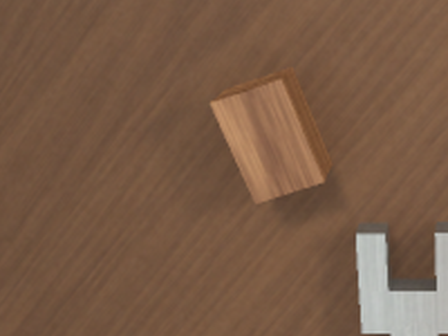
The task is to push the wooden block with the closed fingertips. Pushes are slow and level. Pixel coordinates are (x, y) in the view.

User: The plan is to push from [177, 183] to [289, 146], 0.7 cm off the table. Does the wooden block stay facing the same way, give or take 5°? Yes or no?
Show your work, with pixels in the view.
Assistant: In the view, it goes mostly right.
The center of mass is at [274, 135].
The push's line passes below the center of mass.
Pushing right, below the center of mass, turns it counterclockwise.
Answer: No
